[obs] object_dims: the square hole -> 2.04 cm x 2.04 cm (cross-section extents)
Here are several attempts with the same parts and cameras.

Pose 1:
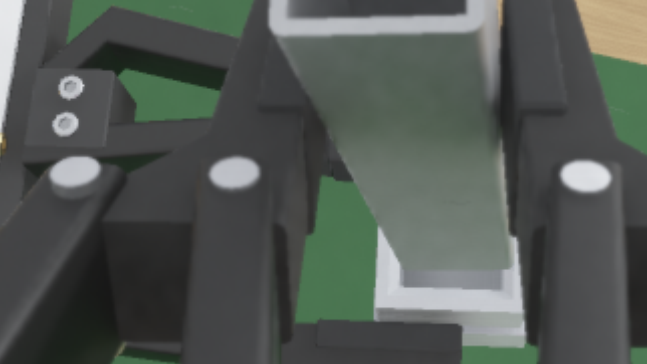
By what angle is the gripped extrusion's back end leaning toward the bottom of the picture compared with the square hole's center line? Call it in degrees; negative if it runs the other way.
0
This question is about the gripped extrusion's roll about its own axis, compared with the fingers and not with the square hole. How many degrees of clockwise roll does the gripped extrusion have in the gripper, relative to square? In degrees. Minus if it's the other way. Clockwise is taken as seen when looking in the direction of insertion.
0
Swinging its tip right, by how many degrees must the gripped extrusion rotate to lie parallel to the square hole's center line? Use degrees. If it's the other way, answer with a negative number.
-4
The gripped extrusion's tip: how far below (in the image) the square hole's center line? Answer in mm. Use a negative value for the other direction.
2.0
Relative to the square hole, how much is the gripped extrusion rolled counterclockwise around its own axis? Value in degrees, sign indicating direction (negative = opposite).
2
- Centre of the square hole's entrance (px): (452, 234)
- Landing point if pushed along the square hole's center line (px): (456, 244)

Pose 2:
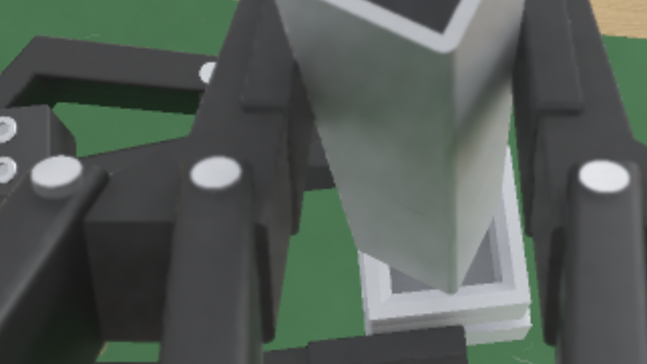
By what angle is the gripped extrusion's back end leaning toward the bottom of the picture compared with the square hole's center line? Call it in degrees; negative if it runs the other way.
-2
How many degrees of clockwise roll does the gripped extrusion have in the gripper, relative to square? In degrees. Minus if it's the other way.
26
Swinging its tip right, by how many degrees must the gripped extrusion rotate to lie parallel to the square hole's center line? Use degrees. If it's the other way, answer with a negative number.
-2
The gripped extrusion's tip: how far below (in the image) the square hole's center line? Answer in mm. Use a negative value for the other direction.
0.4
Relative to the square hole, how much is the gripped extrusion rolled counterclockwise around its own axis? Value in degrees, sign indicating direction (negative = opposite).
-33
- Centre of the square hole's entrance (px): (441, 230)
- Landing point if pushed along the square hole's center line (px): (428, 232)

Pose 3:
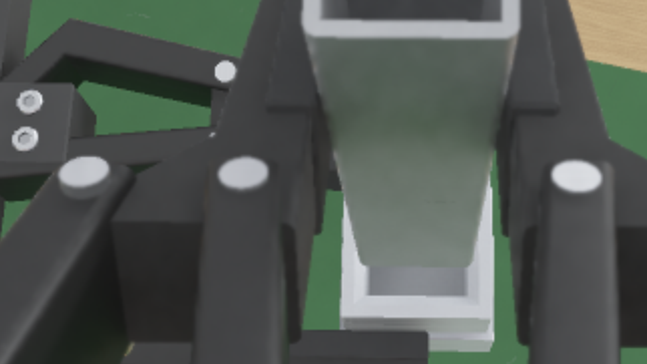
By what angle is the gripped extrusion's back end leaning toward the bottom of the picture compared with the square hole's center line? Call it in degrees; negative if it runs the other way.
0
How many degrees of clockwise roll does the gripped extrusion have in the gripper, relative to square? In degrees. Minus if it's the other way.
0
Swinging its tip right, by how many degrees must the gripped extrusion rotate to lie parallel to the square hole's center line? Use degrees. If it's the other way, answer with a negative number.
0
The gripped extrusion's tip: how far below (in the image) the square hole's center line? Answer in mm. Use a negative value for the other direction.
0.0
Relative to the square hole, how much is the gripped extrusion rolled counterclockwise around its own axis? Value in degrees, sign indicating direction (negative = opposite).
0
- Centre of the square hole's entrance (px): (417, 242)
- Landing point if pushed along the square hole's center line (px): (417, 242)

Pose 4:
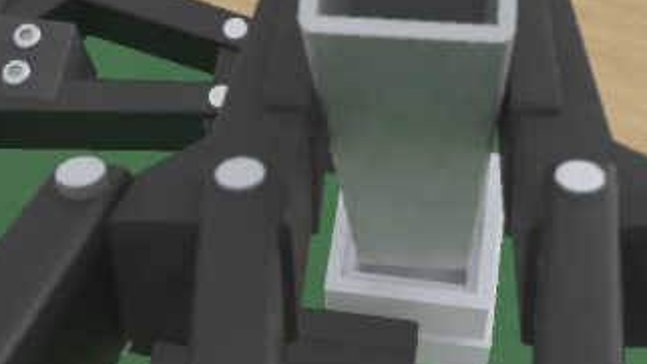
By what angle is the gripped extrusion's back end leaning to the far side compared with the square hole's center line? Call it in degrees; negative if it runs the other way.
-7
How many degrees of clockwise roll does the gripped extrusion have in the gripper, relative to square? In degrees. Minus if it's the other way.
3
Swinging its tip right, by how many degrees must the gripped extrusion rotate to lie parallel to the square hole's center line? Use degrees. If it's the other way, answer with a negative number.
0
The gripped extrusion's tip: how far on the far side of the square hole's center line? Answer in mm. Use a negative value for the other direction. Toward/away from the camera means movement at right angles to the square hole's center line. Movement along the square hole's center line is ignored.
0.0
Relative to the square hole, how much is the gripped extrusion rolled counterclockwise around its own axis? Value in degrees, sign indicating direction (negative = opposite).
4
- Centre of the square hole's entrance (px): (416, 220)
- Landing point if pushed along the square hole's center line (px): (416, 220)

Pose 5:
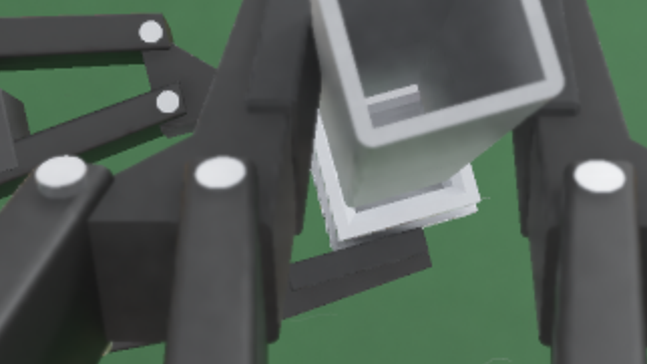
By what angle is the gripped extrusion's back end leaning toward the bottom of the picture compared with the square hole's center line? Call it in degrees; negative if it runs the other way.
0
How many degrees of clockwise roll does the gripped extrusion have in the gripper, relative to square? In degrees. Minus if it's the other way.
-17
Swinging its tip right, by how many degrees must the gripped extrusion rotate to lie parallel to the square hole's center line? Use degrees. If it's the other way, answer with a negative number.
-1
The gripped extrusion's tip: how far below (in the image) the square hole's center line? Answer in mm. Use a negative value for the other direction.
0.9
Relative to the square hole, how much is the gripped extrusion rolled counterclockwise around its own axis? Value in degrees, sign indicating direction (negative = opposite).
0
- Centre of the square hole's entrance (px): (391, 149)
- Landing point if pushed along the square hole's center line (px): (378, 154)

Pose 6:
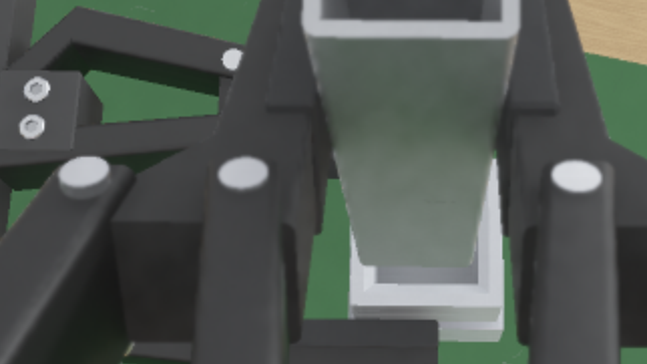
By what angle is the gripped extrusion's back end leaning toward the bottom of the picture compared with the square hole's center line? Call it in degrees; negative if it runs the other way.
0
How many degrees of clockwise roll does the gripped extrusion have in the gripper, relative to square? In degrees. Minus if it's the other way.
0
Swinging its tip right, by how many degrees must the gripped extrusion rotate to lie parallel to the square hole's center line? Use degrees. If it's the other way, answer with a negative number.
0
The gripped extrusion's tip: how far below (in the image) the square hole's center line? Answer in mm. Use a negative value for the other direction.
1.8
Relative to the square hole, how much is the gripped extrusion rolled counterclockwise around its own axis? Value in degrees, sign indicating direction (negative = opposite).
0
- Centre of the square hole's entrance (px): (426, 230)
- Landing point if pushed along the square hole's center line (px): (416, 239)

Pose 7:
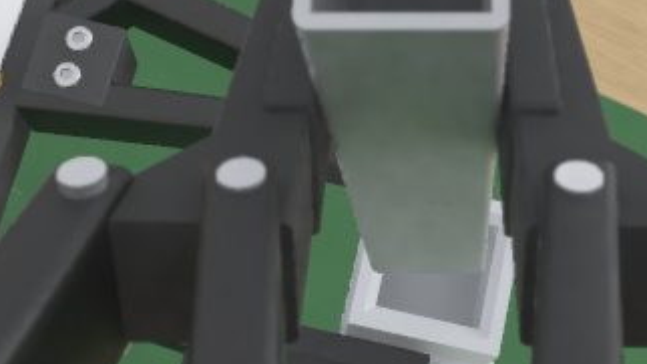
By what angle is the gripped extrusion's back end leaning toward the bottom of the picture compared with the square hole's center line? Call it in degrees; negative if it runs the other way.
-2
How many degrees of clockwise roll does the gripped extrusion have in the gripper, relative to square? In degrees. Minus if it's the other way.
0
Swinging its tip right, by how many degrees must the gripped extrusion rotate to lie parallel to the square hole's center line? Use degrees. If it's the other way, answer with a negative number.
-6
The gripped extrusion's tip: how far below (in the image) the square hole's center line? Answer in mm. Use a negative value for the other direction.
-4.2
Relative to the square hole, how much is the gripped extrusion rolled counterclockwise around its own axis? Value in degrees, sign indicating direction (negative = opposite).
11
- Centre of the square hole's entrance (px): (438, 263)
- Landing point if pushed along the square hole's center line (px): (418, 241)
